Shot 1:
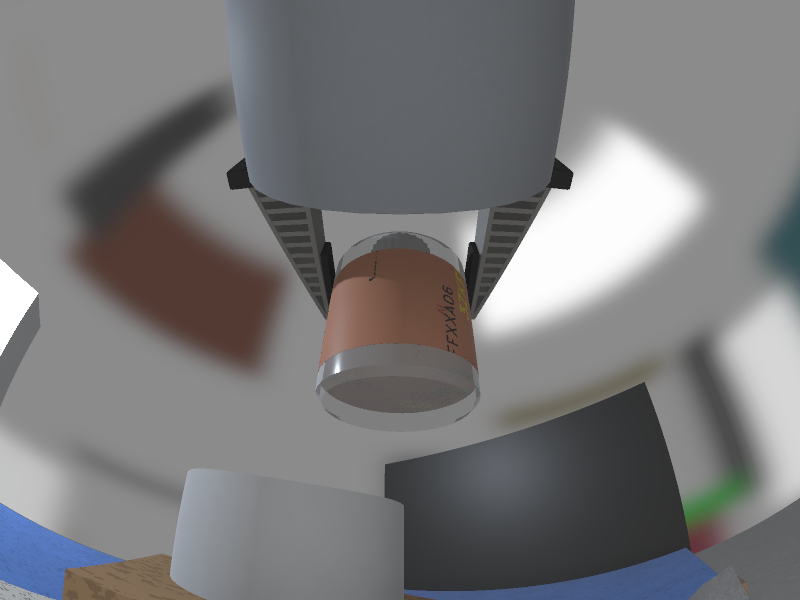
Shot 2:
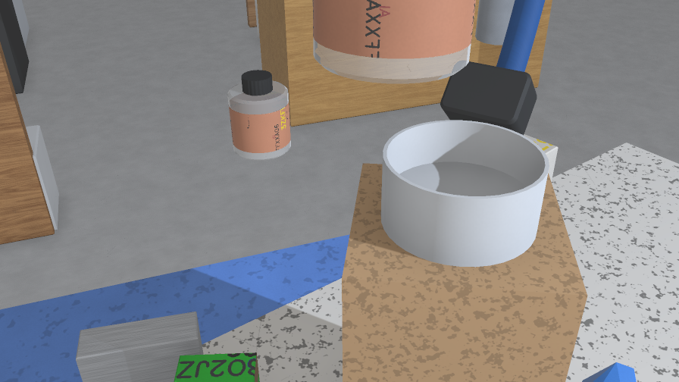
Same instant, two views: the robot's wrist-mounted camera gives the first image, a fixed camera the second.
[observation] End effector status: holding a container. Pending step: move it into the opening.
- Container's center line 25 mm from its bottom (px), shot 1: (399, 336)

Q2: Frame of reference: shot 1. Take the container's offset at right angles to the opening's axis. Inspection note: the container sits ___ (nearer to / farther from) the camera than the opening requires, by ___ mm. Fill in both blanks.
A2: Farther from, 3 mm

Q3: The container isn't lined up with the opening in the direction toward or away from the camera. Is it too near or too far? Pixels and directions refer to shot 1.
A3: Too far

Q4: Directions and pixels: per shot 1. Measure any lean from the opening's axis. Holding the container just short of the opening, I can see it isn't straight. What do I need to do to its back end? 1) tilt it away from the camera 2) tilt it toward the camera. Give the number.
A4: 1

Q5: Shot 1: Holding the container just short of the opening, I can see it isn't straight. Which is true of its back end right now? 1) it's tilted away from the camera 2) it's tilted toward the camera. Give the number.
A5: 2
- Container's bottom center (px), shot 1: (397, 409)
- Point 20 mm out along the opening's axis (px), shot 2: (470, 96)
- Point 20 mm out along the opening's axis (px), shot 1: (303, 426)
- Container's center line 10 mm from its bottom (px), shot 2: (392, 28)
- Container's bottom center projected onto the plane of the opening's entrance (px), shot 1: (397, 509)
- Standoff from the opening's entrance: 2.9 cm
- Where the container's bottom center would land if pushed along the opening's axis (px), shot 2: (387, 144)
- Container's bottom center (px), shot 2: (390, 60)
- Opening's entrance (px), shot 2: (464, 155)
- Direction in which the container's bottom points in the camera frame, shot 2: [-0.01, 0.88, 0.47]
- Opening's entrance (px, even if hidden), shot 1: (294, 500)
